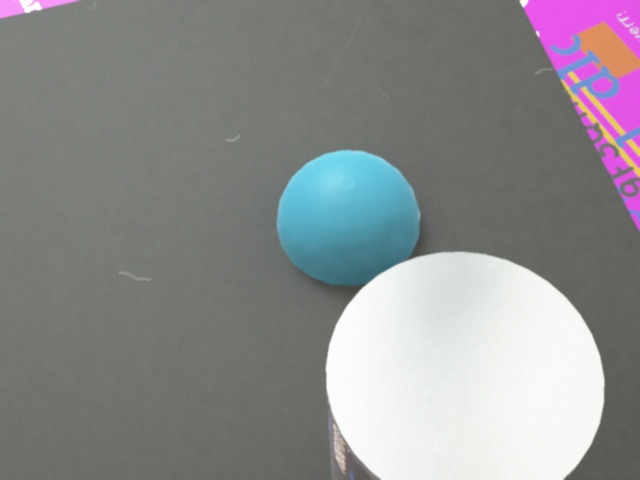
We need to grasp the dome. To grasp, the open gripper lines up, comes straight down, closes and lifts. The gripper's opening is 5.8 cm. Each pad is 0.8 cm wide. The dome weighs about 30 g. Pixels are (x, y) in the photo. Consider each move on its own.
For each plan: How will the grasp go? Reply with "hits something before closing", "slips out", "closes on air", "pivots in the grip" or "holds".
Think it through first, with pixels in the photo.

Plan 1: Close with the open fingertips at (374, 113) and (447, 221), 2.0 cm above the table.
Way in: clear.
Between the pads: nothing. They close 0.3 cm to the side of it.
Answer: closes on air

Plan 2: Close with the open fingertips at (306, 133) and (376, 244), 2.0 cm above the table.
Way in: clear.
The fingers overlap it by 0.9 cm from their tips.
They meet a corner or a slope.
That's too steep for friction to hold.
Answer: slips out
